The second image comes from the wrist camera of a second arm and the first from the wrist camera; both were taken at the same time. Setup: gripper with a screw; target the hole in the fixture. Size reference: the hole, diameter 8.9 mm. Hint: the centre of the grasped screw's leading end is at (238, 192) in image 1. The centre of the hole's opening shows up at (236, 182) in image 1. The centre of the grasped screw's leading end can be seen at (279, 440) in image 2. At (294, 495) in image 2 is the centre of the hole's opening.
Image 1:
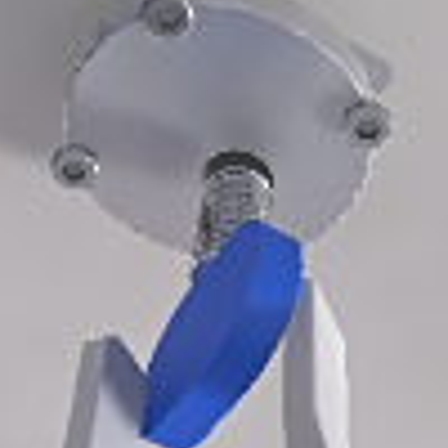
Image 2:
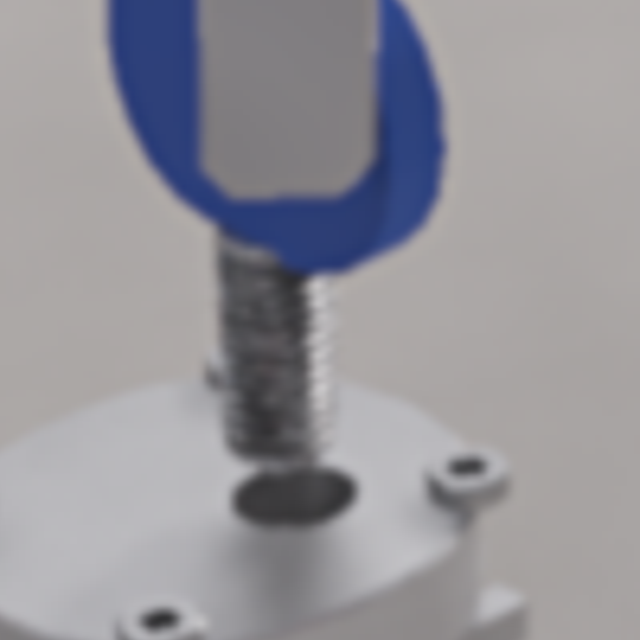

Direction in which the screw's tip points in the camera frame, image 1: [0.17, -0.72, 0.68]
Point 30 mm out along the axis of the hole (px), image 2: (266, 54)
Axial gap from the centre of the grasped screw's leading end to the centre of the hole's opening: 4 mm
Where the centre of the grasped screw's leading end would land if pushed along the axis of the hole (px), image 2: (282, 490)

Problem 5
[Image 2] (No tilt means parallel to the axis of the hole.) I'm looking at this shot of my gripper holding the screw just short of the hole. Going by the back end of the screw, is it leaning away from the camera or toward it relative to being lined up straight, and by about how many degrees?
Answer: Toward the camera, 4°

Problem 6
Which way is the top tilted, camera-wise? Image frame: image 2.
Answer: Toward the camera.

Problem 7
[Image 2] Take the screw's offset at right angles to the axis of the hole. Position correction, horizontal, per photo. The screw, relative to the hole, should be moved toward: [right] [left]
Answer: Right

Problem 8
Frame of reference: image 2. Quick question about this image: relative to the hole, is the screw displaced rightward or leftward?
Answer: It's displaced leftward.

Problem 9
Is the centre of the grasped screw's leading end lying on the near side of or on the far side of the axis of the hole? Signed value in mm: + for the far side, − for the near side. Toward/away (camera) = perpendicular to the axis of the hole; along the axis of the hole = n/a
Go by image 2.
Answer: 1
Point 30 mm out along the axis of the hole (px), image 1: (219, 348)
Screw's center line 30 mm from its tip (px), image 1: (208, 378)
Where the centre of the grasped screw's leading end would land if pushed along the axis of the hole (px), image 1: (240, 175)
